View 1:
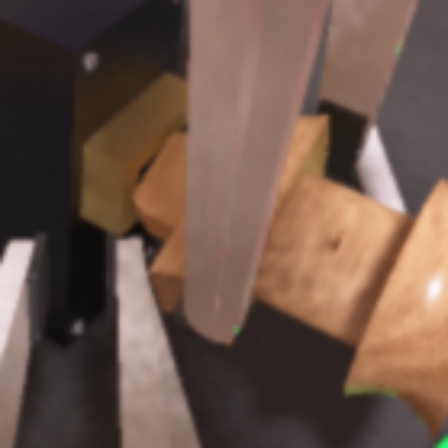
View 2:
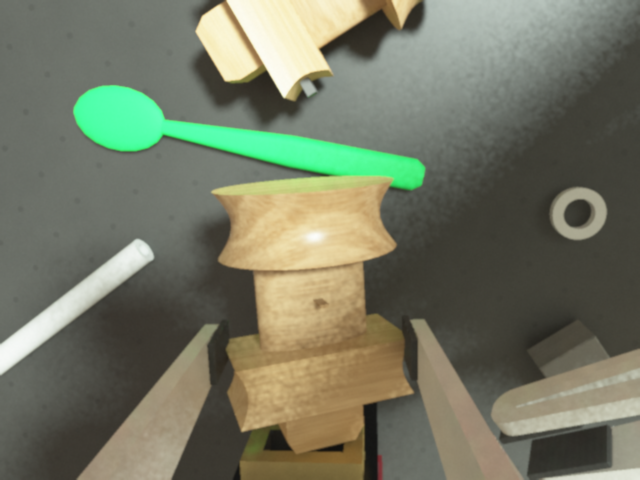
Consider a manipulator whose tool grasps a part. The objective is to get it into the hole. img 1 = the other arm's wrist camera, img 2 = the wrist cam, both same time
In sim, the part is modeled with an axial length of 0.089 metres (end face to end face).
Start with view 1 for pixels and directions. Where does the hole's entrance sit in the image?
[164, 161]

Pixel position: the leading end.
[154, 173]

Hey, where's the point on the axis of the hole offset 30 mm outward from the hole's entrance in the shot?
[262, 208]

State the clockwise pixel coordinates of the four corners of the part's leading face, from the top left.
[172, 134], [176, 152], [137, 213], [131, 197]

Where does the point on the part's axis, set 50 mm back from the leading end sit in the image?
[328, 254]

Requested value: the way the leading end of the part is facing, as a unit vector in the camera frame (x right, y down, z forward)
[-0.83, -0.37, 0.41]

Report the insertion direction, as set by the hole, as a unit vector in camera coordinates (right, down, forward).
[-0.81, -0.38, 0.44]

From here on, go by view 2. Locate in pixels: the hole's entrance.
[305, 440]

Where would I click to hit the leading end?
[321, 439]

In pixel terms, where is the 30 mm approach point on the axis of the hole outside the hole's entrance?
[302, 359]

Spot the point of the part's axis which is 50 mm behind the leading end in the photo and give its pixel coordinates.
[312, 301]

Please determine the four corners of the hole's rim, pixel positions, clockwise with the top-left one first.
[270, 429], [345, 430], [343, 452], [262, 450]

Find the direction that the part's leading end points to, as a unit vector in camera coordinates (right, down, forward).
[0.06, 0.98, 0.19]

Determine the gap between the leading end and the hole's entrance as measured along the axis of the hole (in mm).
1 mm

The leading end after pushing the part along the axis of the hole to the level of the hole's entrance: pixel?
[321, 440]

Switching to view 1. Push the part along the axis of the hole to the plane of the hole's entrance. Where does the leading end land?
[153, 173]

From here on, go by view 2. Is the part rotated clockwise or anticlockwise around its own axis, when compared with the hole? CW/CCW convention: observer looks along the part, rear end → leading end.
Anticlockwise

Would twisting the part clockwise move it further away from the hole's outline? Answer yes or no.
No

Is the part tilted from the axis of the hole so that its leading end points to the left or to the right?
Right

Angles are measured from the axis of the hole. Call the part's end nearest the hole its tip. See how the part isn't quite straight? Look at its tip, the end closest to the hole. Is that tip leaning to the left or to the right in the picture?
Right

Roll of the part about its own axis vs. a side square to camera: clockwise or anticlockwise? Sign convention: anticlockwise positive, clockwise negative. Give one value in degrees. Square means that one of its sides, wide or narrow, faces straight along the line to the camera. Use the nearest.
16

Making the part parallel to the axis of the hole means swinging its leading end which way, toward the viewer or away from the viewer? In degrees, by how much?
0°

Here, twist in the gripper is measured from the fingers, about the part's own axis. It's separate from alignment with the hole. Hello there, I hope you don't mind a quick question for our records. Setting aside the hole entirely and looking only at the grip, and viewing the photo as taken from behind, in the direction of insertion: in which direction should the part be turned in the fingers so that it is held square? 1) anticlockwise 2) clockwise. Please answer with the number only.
2

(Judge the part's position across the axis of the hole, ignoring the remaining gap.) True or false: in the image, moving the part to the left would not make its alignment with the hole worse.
True

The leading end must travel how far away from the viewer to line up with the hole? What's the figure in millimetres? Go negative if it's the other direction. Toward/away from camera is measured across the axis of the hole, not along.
1

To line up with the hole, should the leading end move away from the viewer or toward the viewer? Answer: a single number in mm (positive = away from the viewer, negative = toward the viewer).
1

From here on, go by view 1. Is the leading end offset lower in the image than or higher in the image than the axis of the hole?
Lower

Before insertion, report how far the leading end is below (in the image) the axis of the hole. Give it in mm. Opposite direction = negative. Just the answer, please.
4
